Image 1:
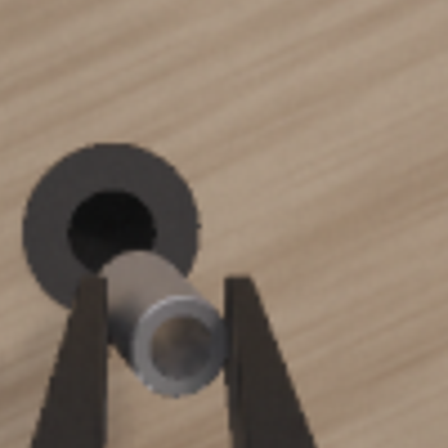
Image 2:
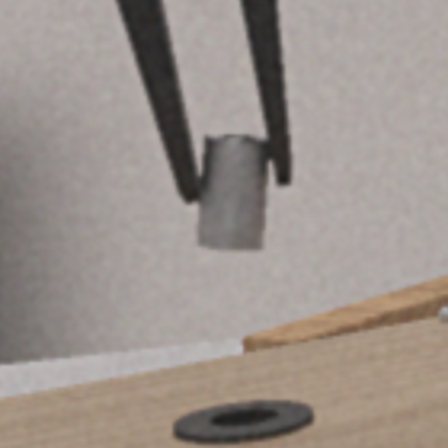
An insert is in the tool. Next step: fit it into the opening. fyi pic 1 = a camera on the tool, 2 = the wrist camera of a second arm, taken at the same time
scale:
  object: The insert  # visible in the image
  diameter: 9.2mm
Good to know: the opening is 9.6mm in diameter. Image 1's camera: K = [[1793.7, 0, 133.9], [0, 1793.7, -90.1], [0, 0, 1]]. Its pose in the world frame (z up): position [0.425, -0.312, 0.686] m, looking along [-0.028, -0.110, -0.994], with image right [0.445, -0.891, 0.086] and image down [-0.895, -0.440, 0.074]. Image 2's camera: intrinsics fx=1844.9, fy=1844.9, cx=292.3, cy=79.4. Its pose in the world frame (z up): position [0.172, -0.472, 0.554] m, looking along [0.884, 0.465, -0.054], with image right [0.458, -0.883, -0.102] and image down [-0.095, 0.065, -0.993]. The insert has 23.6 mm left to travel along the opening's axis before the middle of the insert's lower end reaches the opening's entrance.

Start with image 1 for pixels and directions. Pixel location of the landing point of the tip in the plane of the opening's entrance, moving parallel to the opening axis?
(117, 235)

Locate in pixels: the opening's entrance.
(111, 233)

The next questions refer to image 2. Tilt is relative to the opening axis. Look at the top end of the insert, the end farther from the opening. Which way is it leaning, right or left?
Right

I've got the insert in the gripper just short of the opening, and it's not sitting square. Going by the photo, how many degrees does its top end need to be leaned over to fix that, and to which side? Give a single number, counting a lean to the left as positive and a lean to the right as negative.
10.0°

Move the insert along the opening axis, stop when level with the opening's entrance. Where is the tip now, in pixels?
(247, 417)

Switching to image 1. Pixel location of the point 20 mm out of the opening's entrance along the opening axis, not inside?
(126, 284)

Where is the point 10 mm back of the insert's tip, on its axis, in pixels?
(165, 330)

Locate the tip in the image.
(136, 298)

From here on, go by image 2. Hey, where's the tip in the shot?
(229, 246)

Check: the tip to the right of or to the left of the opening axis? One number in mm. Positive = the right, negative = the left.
1

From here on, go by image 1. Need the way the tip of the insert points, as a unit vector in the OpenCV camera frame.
[-0.26, -0.08, 0.96]

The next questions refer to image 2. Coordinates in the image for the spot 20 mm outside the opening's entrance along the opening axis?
(228, 272)

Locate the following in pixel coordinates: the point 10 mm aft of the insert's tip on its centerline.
(235, 173)

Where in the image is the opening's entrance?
(243, 417)
